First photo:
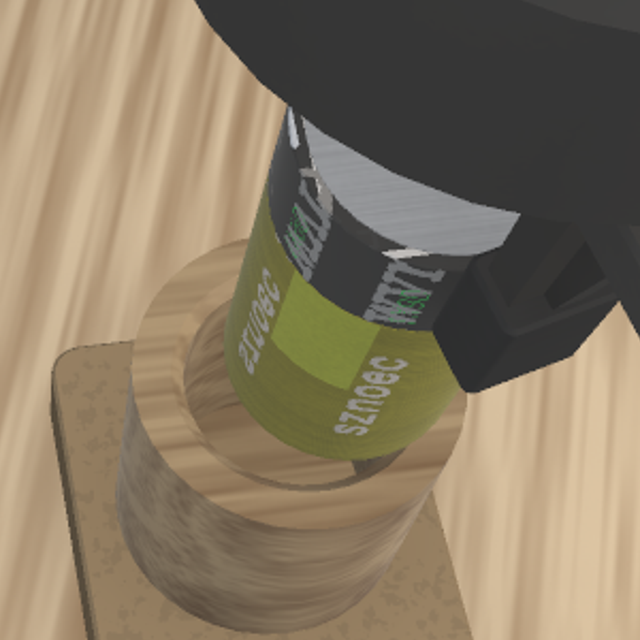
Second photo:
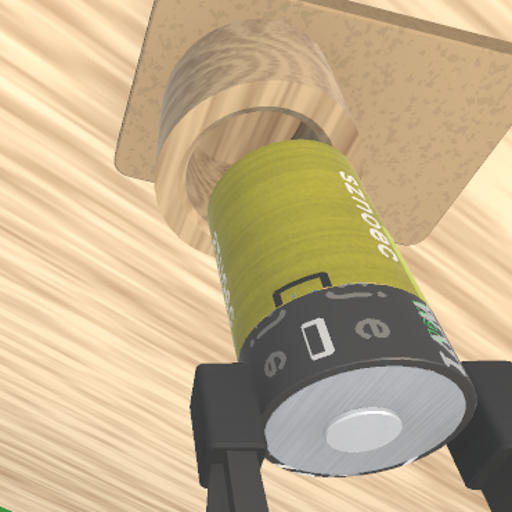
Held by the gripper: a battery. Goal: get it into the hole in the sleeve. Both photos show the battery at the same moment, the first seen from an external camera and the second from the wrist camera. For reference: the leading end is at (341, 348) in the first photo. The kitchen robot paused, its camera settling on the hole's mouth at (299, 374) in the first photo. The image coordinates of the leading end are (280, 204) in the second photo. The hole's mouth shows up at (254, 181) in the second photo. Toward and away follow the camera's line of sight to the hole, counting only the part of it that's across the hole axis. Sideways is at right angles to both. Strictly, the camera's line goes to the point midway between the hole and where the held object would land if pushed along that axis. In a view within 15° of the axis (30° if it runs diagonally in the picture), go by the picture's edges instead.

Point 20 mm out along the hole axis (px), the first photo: (322, 304)
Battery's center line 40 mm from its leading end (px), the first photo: (404, 217)
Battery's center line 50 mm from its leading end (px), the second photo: (341, 373)
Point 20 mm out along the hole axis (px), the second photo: (260, 225)
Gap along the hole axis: 14 mm
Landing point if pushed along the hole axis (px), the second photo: (274, 174)
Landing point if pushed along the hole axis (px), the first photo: (324, 395)

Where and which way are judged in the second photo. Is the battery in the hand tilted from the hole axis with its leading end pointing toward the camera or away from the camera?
Toward

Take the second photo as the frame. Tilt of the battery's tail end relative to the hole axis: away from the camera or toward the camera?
Away

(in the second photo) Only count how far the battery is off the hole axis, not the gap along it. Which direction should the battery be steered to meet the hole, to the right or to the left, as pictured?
It should be steered to the left.

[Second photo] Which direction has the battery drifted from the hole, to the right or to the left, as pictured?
It has drifted to the right.

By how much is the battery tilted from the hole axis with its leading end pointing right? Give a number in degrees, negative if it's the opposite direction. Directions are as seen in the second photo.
-5

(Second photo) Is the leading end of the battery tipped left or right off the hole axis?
Left
